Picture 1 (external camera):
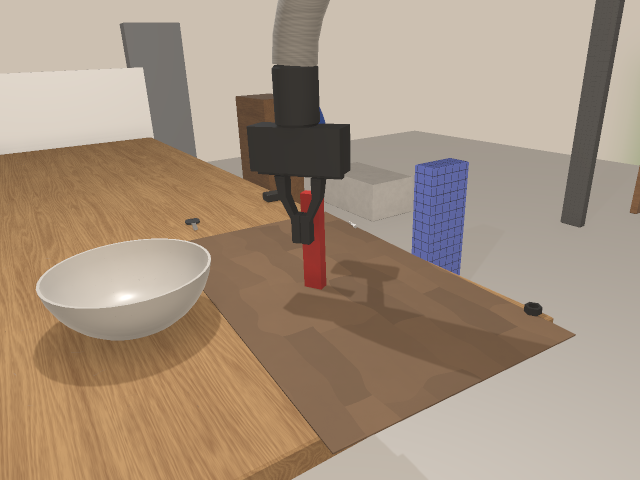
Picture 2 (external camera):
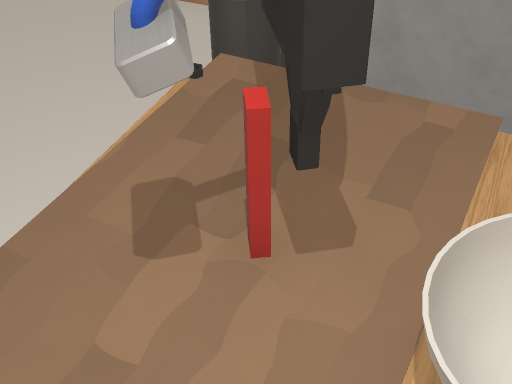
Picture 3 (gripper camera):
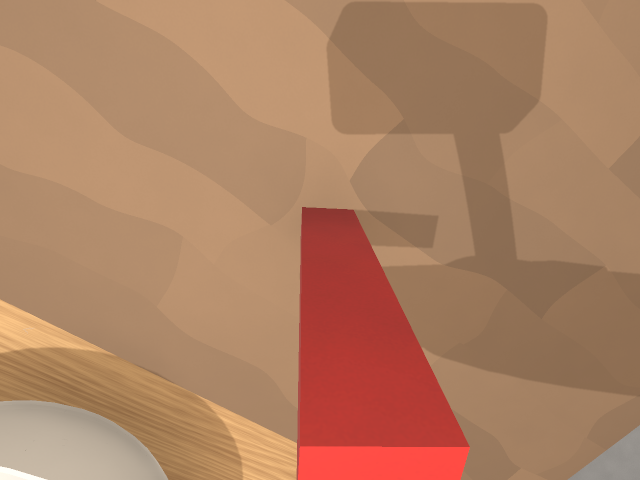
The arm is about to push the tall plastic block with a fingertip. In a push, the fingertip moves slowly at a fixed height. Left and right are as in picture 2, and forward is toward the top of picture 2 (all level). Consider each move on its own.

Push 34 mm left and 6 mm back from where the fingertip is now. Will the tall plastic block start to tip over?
Yes.

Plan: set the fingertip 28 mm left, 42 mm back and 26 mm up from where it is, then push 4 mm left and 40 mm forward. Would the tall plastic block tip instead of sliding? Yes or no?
Yes

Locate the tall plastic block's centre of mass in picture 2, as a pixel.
(257, 178)

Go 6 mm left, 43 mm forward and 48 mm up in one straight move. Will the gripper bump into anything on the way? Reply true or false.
false

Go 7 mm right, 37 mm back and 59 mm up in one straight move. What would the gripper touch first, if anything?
Nothing

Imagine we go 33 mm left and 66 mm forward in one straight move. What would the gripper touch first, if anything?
Nothing
